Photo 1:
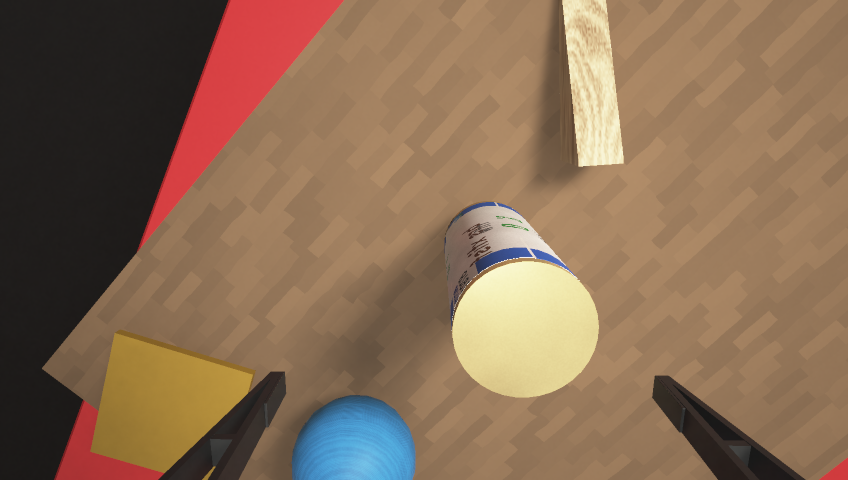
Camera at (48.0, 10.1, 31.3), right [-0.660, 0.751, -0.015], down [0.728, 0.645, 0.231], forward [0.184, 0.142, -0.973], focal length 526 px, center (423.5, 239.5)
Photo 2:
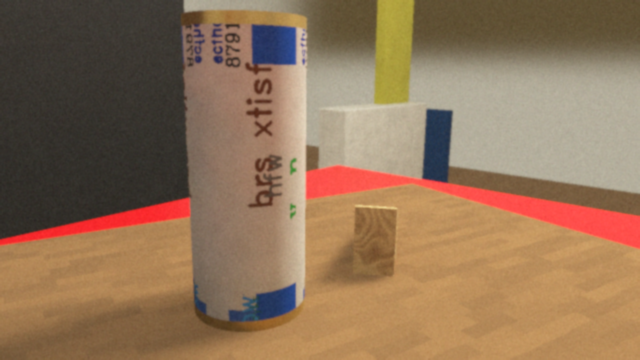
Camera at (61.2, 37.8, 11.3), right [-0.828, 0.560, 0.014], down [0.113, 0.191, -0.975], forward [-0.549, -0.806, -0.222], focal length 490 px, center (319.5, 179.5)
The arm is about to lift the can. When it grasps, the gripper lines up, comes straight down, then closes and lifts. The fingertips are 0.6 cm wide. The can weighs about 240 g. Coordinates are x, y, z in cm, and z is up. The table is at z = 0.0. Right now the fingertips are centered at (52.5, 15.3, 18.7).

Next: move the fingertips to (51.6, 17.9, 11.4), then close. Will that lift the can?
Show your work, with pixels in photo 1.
Open fingertips: (399, 315) and (639, 317)
Their height above the table: 11.4 cm
Way in: clear.
The fingers overlap it by 2.0 cm from their tips.
Width at the pads: 5.2 cm
Once gripped, the pads press on it head-on.
Weight: about 240 g
Center of mass: (501, 276), 0.2 cm horizontally from the middle of where it's gripped
The pads can hold that.
Answer: Yes.

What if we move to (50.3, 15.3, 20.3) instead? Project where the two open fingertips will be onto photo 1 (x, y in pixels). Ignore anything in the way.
(326, 349) and (753, 354)

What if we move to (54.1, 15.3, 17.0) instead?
(270, 388) and (591, 391)

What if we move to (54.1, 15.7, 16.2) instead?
(285, 383) and (590, 387)
